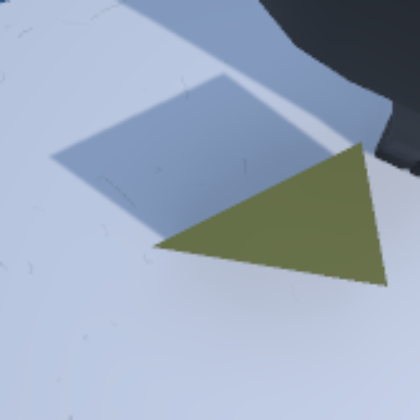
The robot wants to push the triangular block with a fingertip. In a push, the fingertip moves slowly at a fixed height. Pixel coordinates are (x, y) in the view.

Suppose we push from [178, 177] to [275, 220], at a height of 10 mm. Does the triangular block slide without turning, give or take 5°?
No.
